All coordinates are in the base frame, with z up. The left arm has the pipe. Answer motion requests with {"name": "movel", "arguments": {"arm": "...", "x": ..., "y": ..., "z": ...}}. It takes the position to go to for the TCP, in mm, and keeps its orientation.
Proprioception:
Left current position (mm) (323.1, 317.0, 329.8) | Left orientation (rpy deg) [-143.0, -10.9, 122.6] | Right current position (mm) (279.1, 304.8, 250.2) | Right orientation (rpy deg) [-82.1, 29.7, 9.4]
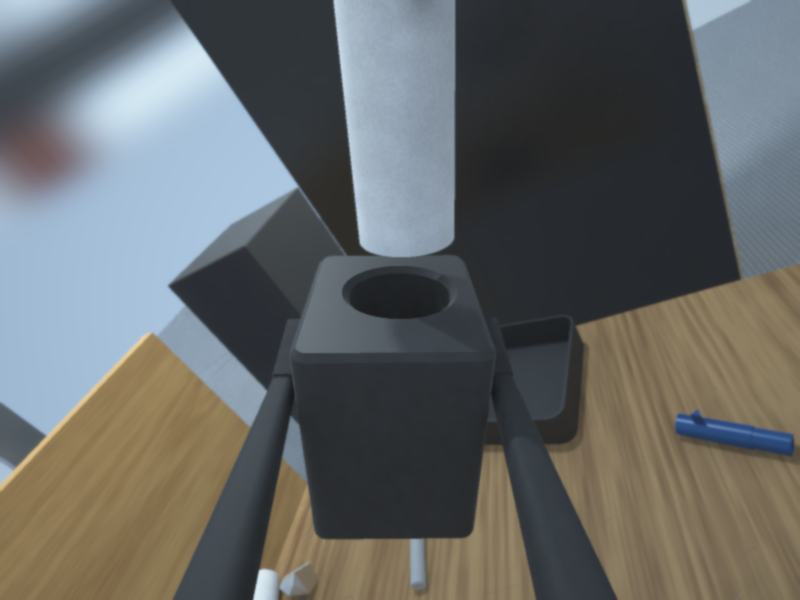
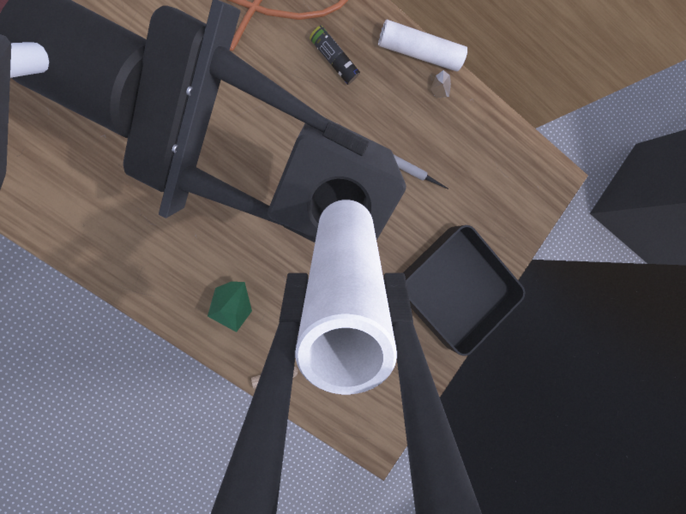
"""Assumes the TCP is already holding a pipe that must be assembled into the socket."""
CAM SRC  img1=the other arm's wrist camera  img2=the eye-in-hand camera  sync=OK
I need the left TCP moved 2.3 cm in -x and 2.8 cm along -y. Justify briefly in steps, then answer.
Now at (323.1, 317.0, 329.8)
Move by (-23.0, -28.0, 0.0)
x: 323.1 - 23.0 = 300.1
y: 317.0 - 28.0 = 289.0
z: 329.8 + 0.0 = 329.8
Final answer: {"name": "movel", "arguments": {"arm": "left", "x": 300.1, "y": 289.0, "z": 329.8}}

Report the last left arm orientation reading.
[-143.0, -10.9, 122.6]
